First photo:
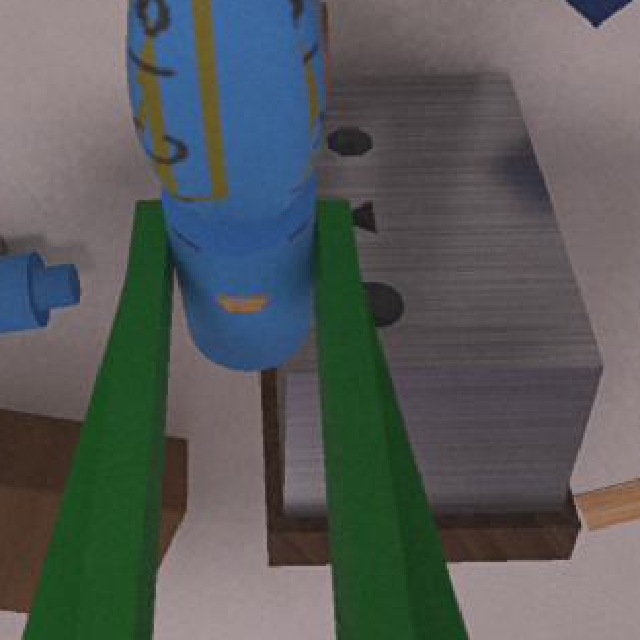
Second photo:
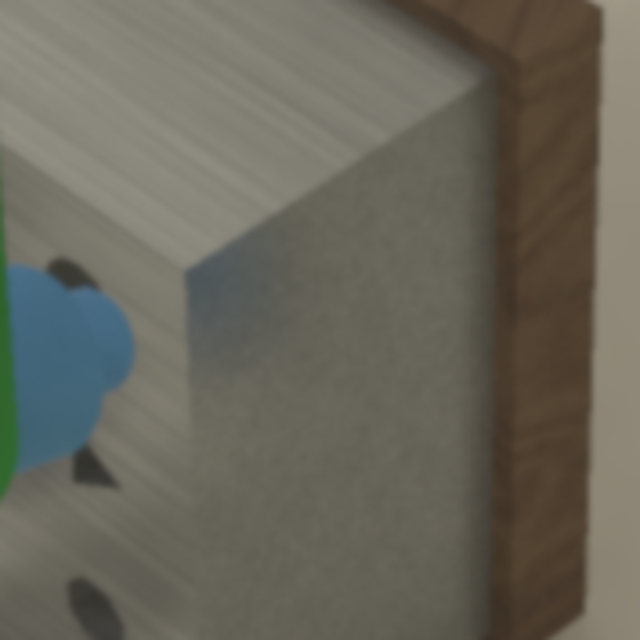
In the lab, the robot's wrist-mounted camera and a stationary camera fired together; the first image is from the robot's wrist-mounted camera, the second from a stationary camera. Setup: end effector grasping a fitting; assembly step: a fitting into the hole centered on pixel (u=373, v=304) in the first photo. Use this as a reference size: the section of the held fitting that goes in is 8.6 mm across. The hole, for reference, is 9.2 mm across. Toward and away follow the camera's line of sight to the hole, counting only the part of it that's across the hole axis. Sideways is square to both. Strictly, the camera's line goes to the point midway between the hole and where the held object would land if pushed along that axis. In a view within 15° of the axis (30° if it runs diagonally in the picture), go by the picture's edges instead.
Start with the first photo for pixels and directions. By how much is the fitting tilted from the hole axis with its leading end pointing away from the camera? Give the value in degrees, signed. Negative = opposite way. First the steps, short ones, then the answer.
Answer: If it were straight, the fitting would be seen about 40° from end-on
It's seen about 22° from end-on
Its tail end leans 40 - 22 = 18° nearer to the camera, so its leading end points further from the camera
Final answer: +18
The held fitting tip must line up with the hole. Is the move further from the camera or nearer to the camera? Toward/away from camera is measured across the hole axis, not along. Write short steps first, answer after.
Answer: The first photo: leading end at (250, 334), hole at (373, 304)
The second photo: leading end at (97, 339), hole at (80, 304)
Let g be the gap along the axis, d the offset away from the first photo's camera, and s the offset to the right in the first photo
s ≈ -16.8 mm
In the first photo it looks -5.6 mm out along the axis: 0.67 g + 0.74 d + 0.05 s = -5.6
In the second photo it looks 0.3 mm out along the axis: 0.88 g + 0.4 d + 0.27 s = 0.3
Solving: g = 14.3 mm, d = -19.4 mm
Final answer: Further
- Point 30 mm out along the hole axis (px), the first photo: (387, 152)
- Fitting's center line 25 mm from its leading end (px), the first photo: (243, 249)
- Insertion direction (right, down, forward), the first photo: [0.02, 0.76, 0.65]
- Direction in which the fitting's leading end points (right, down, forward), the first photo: [0.05, 0.52, 0.86]
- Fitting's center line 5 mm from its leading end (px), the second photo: (54, 354)
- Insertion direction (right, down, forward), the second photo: [0.77, -0.41, 0.49]
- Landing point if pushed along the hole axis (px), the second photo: (227, 256)
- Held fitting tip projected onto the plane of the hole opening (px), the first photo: (251, 402)
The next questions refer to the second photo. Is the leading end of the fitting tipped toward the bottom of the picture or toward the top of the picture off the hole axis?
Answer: Down
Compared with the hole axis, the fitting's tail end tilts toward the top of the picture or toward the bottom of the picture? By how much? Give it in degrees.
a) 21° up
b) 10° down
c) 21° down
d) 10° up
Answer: d
